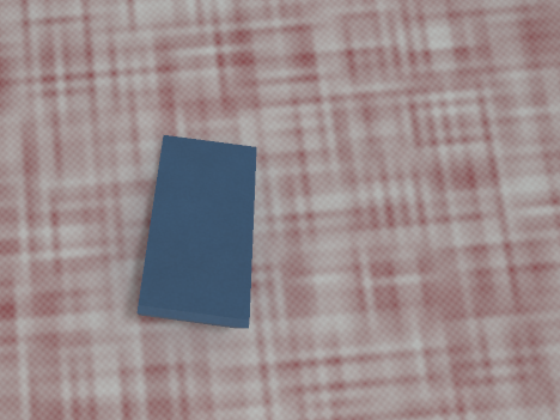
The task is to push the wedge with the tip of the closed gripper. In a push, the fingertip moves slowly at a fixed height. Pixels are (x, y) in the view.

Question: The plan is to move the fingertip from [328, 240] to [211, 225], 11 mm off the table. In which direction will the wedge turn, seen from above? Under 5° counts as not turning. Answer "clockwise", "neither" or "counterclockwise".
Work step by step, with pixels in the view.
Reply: In the view, it goes mostly left.
The center of mass is at [197, 251].
The push's line passes above the center of mass.
Pushing left, above the center of mass, turns it counterclockwise.
Answer: counterclockwise
